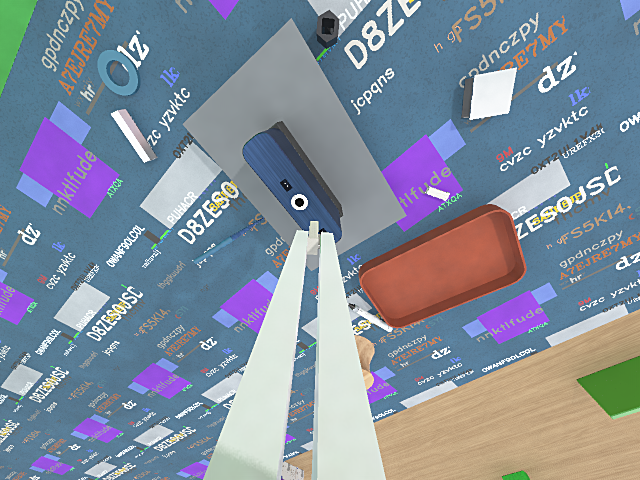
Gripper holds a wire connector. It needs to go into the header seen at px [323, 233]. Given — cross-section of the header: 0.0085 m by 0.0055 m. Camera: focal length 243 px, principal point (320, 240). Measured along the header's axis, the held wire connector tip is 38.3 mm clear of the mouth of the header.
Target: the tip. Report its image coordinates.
(314, 226)
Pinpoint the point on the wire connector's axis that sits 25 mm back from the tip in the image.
(312, 246)
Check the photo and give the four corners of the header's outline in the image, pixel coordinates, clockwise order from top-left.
(317, 231), (323, 227), (329, 235), (323, 239)
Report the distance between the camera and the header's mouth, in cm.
19.3 cm
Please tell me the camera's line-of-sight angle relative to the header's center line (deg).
27°
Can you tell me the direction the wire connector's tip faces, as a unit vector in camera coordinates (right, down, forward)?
[0.01, -0.45, 0.89]
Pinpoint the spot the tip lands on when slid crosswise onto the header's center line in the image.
(323, 259)
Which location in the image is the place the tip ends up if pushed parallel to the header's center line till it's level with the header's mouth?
(315, 205)
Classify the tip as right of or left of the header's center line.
left
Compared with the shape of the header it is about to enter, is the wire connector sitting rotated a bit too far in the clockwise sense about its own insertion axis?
Yes
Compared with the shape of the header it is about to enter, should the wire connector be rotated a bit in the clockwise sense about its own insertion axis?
No
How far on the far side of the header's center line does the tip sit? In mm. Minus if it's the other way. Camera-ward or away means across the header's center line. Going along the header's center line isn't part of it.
-23.4
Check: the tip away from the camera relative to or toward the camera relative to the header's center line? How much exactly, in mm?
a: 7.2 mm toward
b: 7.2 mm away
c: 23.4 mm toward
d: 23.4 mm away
c
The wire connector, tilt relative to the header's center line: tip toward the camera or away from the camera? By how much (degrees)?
away, 1°
